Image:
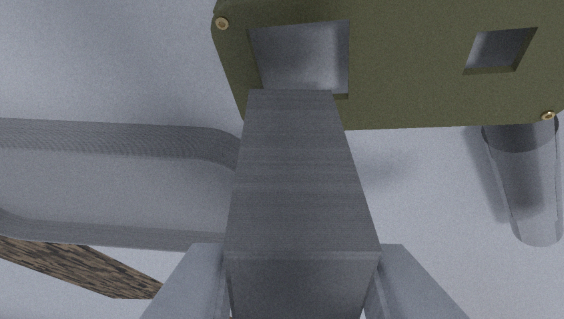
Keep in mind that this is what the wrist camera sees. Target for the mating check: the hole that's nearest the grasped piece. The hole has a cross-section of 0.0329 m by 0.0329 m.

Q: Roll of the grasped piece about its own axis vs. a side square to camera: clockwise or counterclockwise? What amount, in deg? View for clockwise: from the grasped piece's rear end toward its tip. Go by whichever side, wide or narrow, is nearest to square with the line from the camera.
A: clockwise, 4.8°
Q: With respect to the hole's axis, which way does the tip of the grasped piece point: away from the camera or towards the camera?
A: away
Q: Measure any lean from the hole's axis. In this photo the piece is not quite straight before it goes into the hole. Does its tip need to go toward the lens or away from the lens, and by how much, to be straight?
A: Toward the lens, 17.3°
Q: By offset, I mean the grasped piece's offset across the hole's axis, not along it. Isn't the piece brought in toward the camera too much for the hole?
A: No
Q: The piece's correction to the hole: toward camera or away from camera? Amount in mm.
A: Toward camera, 19 mm.
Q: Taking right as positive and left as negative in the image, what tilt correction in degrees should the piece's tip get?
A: 4.8°
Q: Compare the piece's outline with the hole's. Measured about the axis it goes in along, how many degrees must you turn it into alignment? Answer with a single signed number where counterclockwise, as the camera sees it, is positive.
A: +9.5 degrees
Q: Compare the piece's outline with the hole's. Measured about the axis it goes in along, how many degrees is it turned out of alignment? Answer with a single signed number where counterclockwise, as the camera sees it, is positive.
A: -9.5 degrees
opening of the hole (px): (301, 67)
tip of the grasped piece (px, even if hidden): (288, 123)
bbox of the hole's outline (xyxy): [244, 18, 349, 103]
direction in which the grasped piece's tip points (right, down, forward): [-0.01, -0.60, 0.80]
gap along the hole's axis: 10 mm
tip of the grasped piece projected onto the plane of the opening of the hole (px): (290, 105)
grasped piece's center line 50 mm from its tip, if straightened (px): (276, 250)
